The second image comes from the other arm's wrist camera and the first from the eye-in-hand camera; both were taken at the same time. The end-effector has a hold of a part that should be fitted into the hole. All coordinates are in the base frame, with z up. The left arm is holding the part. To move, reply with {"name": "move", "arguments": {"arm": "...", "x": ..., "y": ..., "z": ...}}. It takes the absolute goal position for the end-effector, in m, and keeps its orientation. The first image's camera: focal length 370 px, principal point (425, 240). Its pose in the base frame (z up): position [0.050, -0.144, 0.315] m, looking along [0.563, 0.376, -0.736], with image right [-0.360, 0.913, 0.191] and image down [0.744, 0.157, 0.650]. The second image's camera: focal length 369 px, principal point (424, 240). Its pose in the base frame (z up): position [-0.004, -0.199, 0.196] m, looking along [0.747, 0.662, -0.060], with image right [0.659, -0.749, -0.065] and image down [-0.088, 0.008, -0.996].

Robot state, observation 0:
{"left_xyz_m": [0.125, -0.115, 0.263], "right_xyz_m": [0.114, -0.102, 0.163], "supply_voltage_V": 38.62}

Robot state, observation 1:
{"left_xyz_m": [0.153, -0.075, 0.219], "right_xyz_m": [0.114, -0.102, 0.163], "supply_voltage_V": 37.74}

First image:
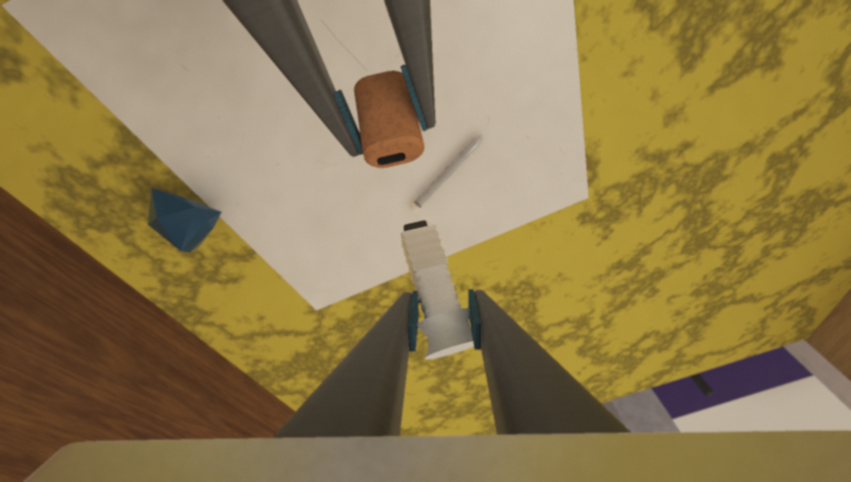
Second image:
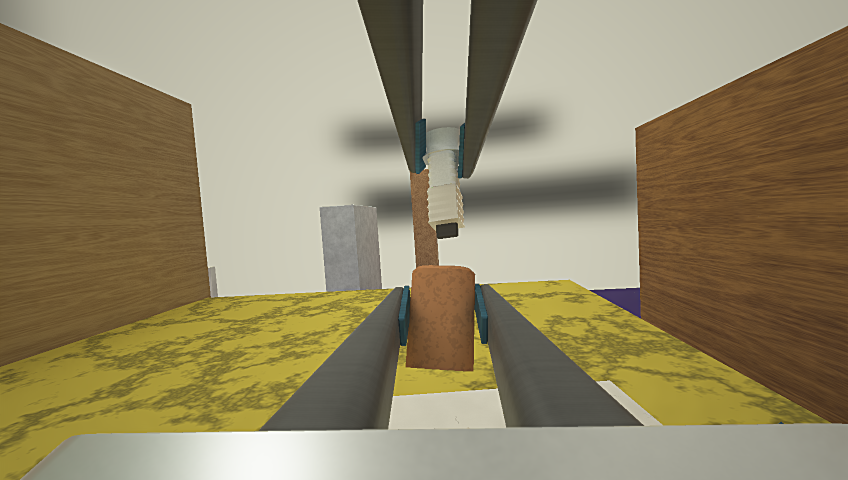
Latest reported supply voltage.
37.74 V

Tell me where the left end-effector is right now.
[0.153, -0.075, 0.219]
